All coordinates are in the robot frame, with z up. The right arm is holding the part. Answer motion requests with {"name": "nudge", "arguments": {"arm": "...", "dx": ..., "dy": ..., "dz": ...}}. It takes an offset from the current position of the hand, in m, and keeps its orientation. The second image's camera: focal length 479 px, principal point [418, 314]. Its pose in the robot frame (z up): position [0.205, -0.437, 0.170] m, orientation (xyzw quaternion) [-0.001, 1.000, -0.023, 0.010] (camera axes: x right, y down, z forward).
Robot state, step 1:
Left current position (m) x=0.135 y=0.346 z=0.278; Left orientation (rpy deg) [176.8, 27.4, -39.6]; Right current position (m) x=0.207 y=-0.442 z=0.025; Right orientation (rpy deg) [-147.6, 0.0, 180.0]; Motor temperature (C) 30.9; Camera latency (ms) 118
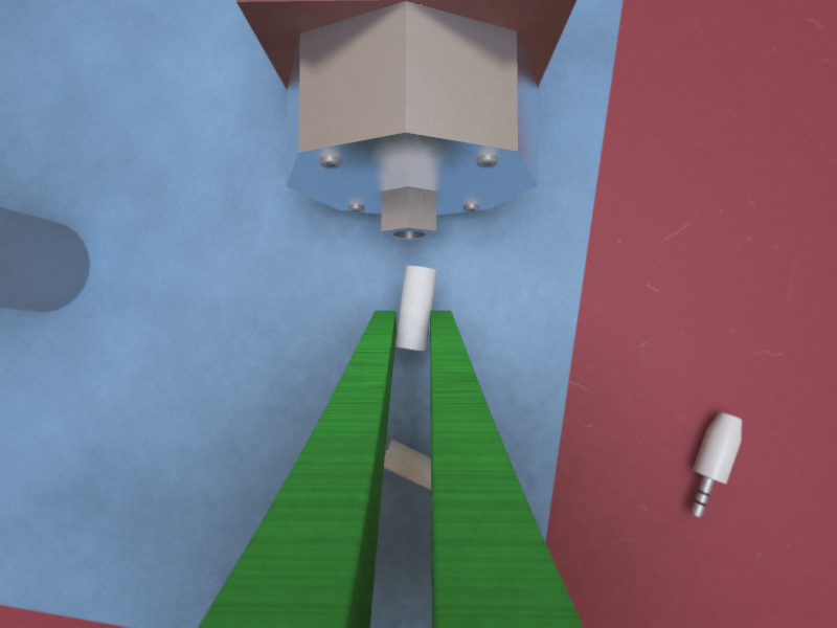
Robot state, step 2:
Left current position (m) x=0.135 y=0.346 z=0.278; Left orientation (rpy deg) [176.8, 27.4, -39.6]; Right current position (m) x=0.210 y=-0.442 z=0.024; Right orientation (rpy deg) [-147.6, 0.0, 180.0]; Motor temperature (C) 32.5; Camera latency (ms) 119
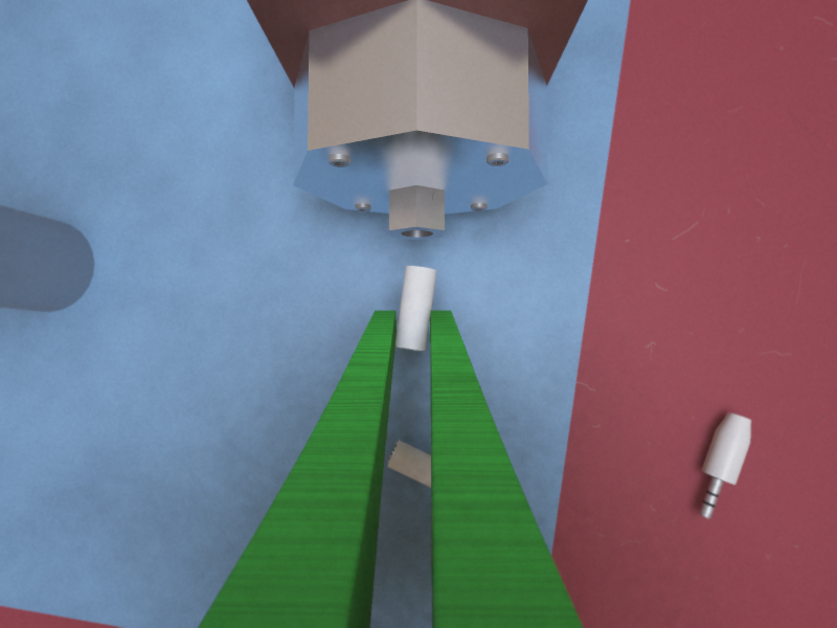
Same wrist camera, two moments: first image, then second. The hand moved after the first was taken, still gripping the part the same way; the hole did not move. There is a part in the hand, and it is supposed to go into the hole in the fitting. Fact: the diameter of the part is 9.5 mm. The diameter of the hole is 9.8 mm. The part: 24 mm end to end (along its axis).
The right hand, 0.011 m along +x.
{"name": "nudge", "arguments": {"arm": "right", "dx": 0.011, "dy": 0.000, "dz": 0.000}}
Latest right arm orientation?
[-147.6, 0.0, 180.0]
